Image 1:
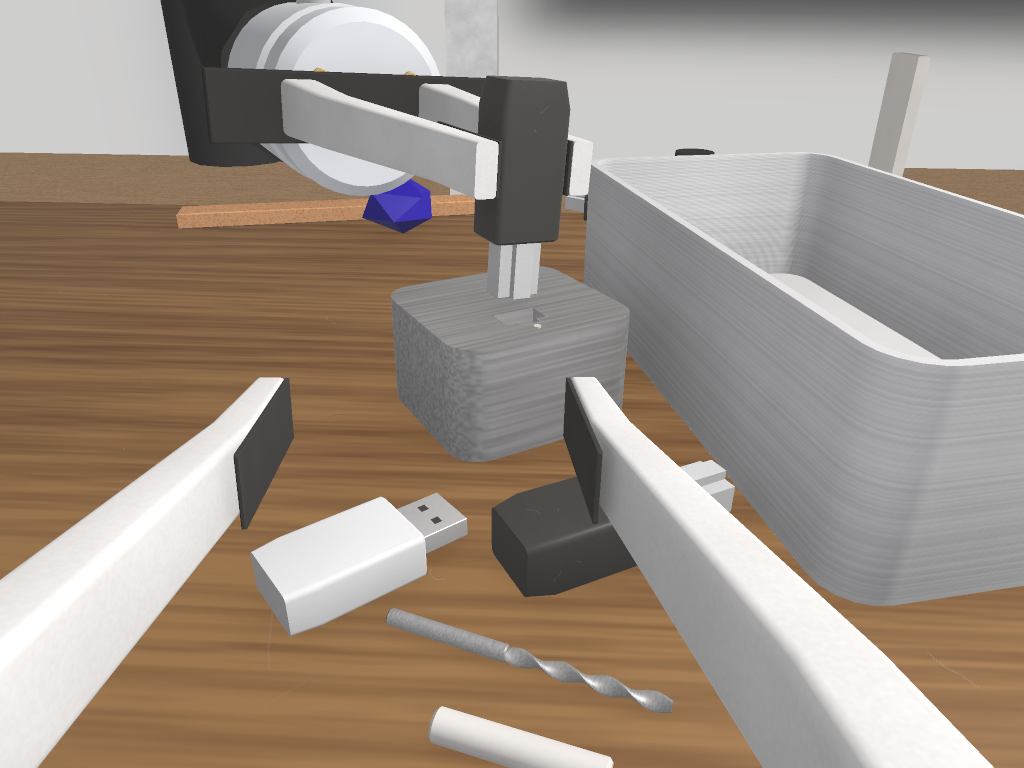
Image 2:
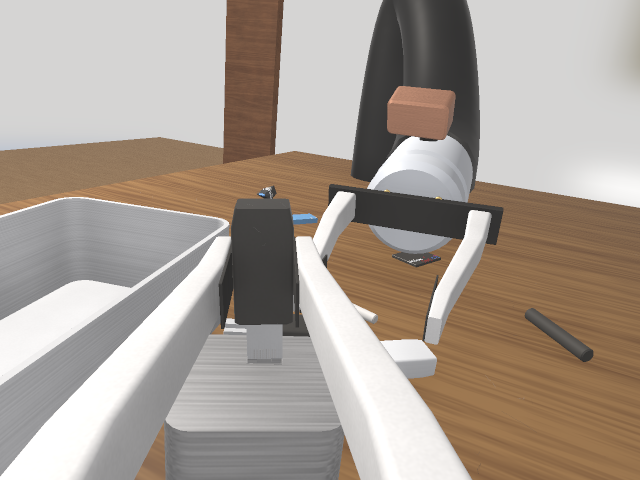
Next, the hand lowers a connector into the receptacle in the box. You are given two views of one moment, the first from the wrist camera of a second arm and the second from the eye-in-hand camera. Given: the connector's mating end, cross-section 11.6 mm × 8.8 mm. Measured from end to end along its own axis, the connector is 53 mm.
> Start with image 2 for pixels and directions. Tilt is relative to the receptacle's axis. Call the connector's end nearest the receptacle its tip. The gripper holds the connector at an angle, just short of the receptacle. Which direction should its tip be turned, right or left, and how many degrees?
Left, 4 degrees
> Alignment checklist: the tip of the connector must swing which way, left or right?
left
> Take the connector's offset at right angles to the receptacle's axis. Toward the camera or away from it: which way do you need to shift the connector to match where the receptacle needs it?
Away
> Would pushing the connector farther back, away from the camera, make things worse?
No
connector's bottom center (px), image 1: (511, 292)
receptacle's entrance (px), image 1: (520, 316)
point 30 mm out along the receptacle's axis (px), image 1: (521, 201)
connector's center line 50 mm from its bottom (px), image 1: (525, 90)
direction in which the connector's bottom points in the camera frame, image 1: [-0.07, 0.90, 0.43]
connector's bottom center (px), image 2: (265, 353)
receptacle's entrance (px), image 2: (264, 357)
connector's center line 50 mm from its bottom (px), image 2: (262, 212)
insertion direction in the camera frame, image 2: [-0.09, 0.94, 0.33]
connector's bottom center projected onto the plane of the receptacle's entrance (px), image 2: (264, 365)
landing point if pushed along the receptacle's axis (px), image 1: (511, 310)
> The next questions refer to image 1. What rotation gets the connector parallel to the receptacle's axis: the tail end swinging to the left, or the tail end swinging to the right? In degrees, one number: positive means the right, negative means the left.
-3
